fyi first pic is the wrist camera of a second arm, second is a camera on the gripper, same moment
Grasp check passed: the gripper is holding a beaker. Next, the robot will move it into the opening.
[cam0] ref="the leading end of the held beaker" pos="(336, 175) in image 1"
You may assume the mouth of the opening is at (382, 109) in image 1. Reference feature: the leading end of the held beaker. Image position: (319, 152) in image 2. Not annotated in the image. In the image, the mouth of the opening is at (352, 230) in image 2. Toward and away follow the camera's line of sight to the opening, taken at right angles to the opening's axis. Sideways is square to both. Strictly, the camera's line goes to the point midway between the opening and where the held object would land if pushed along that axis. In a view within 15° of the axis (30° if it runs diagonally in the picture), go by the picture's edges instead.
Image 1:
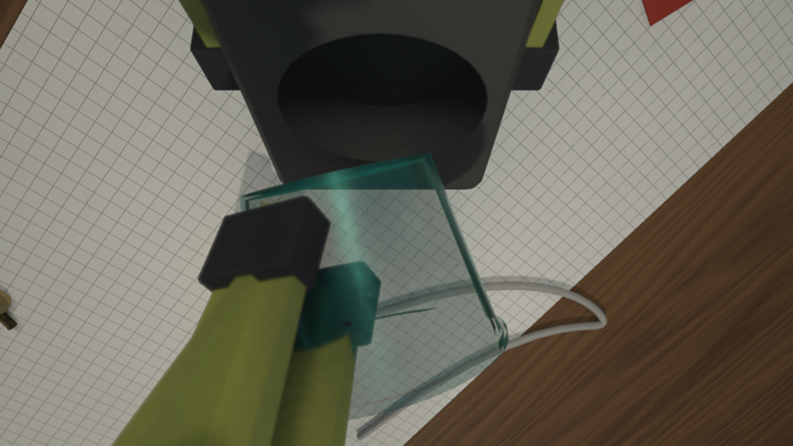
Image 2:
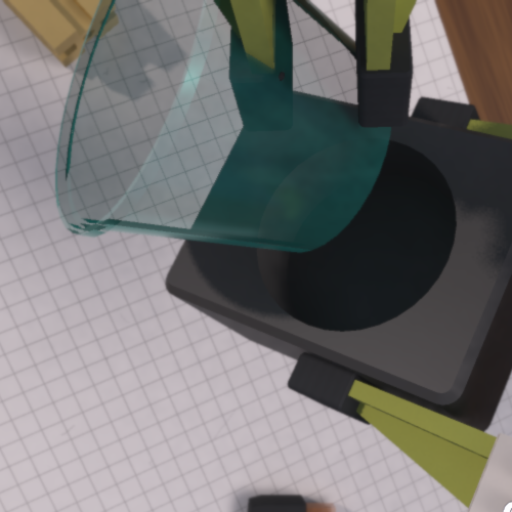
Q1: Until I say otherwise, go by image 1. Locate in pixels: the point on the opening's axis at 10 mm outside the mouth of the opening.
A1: (382, 147)
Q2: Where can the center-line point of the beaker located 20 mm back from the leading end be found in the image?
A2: (356, 258)
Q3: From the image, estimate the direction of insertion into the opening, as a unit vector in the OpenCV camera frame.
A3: [0.00, -0.92, 0.39]
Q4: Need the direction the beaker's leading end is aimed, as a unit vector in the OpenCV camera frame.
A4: [-0.23, -0.97, -0.08]
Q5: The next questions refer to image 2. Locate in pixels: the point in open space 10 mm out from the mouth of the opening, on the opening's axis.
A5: (337, 211)
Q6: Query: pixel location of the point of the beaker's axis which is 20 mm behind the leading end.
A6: (240, 117)
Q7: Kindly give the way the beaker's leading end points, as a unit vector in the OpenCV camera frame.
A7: [0.75, 0.21, 0.62]
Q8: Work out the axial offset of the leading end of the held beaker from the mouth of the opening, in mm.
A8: 12.3
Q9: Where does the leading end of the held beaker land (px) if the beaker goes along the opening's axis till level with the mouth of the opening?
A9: (338, 179)
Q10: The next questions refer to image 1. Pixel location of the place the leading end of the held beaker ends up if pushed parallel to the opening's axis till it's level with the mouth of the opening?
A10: (338, 130)
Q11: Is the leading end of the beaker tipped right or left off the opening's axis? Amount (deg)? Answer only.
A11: 15.2° left
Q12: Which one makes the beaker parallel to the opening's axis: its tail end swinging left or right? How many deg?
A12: 15.2° left
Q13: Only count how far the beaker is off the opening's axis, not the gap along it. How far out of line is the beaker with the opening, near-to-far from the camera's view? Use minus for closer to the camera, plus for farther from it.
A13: +9.7 mm
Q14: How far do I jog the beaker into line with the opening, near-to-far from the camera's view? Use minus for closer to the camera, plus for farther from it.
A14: -9.7 mm
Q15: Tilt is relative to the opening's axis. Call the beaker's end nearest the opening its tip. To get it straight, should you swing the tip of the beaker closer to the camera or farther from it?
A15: farther
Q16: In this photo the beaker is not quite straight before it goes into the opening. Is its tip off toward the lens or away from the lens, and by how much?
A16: Toward the lens, 26.6°
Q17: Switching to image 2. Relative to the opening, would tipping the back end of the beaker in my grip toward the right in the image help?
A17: Yes
